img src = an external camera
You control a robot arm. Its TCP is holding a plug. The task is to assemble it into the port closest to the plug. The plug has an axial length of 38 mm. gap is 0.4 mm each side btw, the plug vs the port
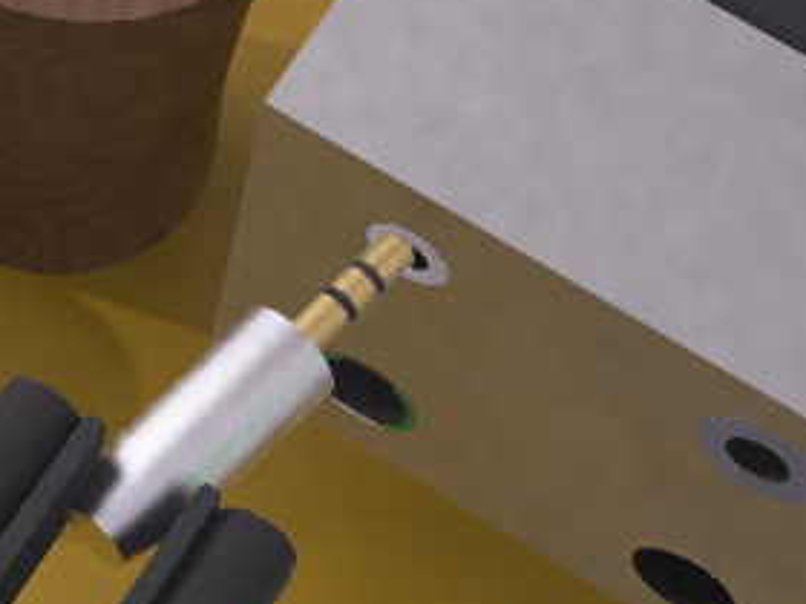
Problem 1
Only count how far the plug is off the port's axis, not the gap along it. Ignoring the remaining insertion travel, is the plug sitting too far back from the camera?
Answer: No.
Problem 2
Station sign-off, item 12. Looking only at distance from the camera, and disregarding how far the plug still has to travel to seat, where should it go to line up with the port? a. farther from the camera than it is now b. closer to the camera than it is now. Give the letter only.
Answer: a
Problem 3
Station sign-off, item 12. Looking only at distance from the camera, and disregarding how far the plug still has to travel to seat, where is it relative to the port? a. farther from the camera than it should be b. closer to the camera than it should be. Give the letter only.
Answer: b
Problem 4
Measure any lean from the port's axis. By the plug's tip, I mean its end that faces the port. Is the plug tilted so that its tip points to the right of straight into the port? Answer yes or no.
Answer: yes
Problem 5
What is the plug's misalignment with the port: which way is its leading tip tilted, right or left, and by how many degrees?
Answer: Right, 11.4 degrees
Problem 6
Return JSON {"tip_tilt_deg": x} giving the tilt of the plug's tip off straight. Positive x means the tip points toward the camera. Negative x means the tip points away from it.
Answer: {"tip_tilt_deg": 2.0}
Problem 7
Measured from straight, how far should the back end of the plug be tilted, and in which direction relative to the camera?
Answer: 2.0°, toward the camera
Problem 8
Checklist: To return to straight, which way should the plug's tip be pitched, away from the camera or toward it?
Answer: The tip should be pitched 2.0° away from the camera.
